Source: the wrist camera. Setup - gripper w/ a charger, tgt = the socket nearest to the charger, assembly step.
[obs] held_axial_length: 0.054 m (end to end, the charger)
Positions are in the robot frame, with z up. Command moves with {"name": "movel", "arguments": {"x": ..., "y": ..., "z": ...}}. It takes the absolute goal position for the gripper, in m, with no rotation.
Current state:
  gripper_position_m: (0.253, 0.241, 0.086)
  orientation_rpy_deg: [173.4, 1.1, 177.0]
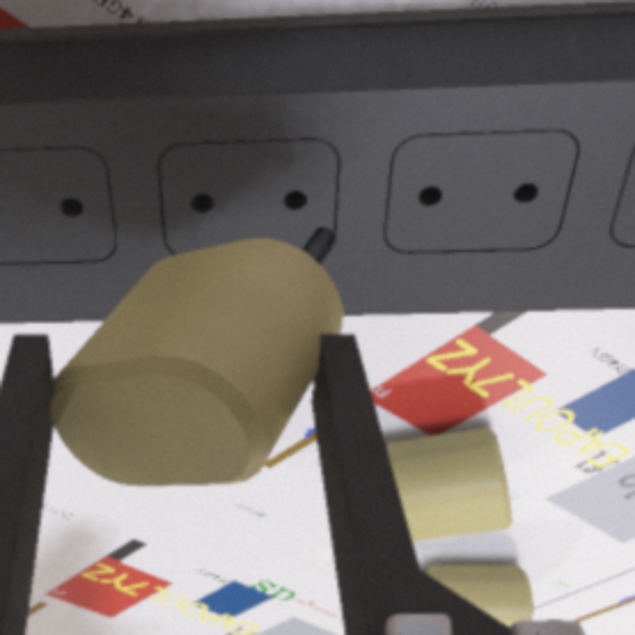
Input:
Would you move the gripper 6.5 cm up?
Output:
{"name": "movel", "arguments": {"x": 0.253, "y": 0.241, "z": 0.151}}
